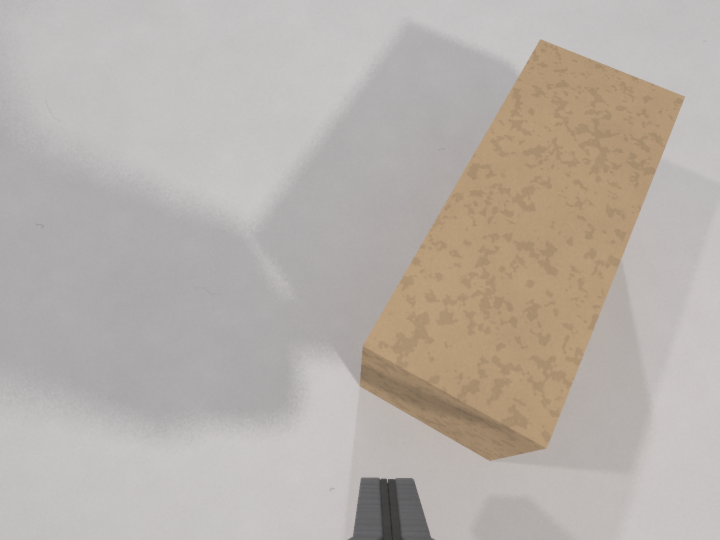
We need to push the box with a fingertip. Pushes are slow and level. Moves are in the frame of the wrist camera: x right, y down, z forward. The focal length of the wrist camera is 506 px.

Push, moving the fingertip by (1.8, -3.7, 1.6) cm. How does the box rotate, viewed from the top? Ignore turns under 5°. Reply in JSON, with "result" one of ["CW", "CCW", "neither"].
{"result": "neither"}
